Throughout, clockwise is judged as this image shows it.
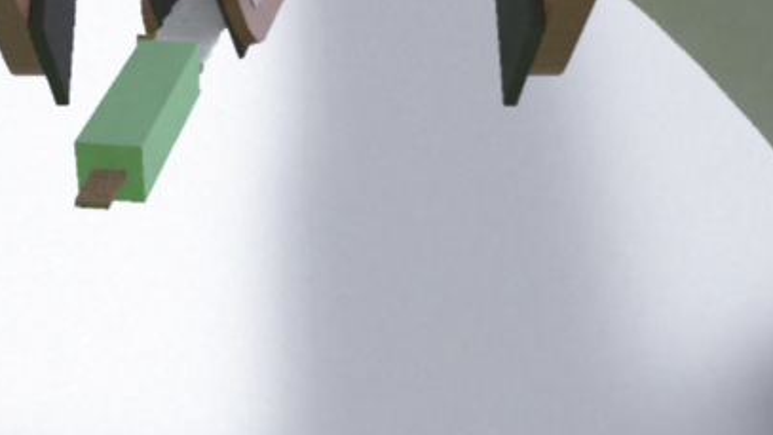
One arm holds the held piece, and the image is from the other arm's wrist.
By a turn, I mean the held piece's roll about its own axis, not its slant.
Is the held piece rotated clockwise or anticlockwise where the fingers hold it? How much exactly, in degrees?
Clockwise, 19°
